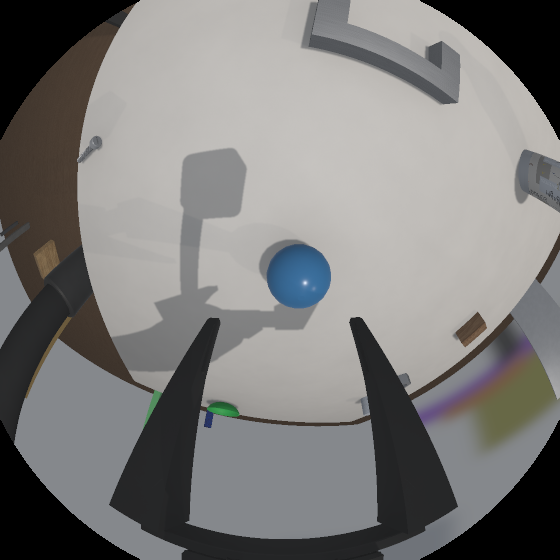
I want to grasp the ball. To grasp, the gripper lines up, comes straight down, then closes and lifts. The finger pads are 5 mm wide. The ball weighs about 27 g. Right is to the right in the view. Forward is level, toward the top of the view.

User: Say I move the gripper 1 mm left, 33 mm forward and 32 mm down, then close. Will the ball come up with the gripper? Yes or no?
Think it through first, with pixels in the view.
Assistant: Open fingertips: (222, 250) and (347, 249)
Their height above the table: 17 mm
Way in: clear.
The fingers overlap it by 19 mm from their tips.
They only catch its edge, so the first finger pushes it aside.
Answer: No
